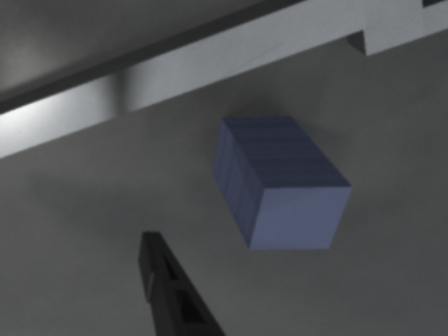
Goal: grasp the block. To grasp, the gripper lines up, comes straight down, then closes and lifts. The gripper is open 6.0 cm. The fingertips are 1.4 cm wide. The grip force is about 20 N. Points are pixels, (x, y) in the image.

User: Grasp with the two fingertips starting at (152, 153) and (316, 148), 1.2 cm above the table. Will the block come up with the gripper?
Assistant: Yes
